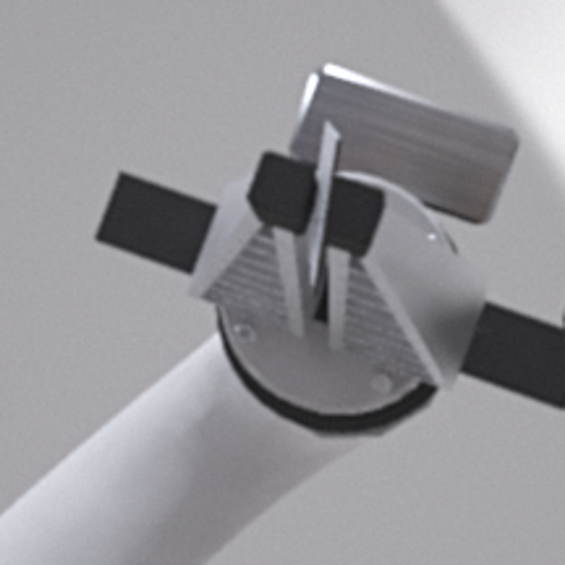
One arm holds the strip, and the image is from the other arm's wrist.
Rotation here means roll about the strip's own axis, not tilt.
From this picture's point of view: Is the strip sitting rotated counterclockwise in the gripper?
yes
